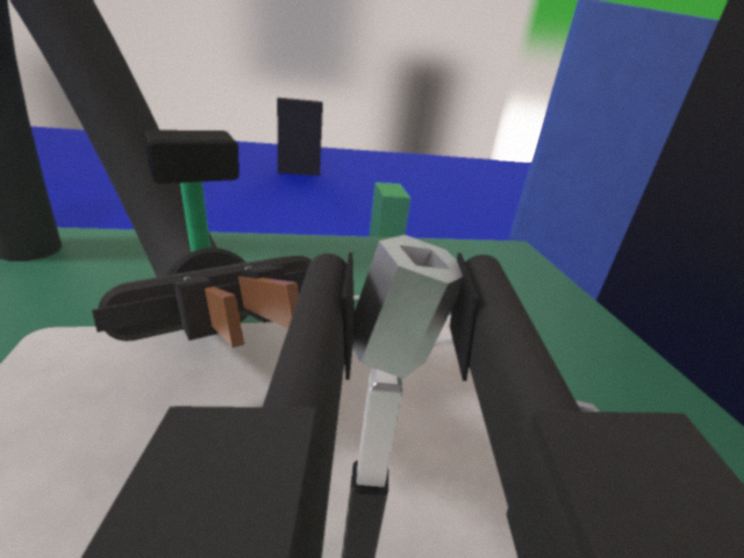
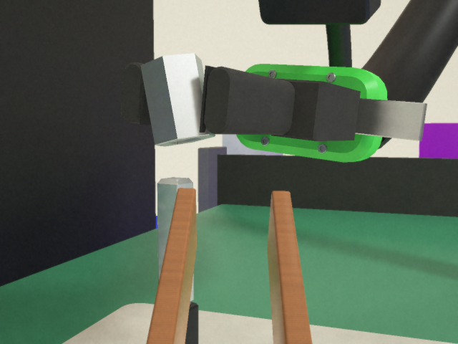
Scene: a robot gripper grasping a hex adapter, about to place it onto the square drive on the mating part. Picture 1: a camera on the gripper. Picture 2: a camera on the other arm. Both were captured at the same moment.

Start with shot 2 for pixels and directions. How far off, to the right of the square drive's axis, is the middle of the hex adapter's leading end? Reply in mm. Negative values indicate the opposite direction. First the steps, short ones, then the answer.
Bottom at (186, 141), square drive at (175, 178)
Gap along the axis ≈ 13.2 mm
Pushed straight on, it lands at (186, 177)
Its miss has a component of 11.0 px to the right
Scale that way ≈ 2.8 px/mm
Offset = 11.0 / 2.8 = 3.9 mm
Answer: 3.9

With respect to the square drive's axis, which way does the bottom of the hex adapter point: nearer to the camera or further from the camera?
nearer

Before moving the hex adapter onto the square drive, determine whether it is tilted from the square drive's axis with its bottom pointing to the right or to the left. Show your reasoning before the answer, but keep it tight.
Bottom at (186, 141)
20 mm back along its center line: (176, 86)
If it were straight, that would be at (185, 84)
The difference has a component of 9.6 px to the left
At about 2.81 px/mm, that's 9.6 / 2.81 = 3.4 mm
Its upper end leans asin(3.4 / 20) = 10° that way, so its bottom points to the right
Answer: right

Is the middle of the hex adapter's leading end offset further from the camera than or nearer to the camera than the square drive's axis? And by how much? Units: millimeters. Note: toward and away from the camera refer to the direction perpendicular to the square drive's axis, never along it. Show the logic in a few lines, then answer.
Shot 2: bottom at (186, 141), square drive at (175, 178)
Shot 1: bottom at (386, 348), square drive at (386, 375)
Let g be the gap along the axis, d the offset away from shot 2's camera, and s the offset to the right in shot 2
s ≈ 3.9 mm
In shot 2 it looks 13.3 mm out along the axis: 1.0 g + 0.09 d = 13.3
In shot 1 it looks -1.4 mm across the axis (right is positive): 0.69 d - 0.72 s = -1.4
Solving: g = 13.1 mm, d = 2.0 mm
Answer: 2.0 mm further

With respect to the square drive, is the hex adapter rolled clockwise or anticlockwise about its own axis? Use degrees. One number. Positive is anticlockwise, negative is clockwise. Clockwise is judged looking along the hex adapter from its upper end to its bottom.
23

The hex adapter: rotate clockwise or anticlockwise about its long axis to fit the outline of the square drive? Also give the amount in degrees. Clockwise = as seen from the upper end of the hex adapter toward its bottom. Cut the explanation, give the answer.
23° clockwise
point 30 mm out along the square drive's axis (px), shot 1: (400, 288)
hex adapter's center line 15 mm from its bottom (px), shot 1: (404, 303)
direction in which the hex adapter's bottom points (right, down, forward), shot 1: [-0.30, 0.84, 0.45]
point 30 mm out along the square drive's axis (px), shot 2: (174, 93)
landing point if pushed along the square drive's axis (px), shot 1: (380, 384)
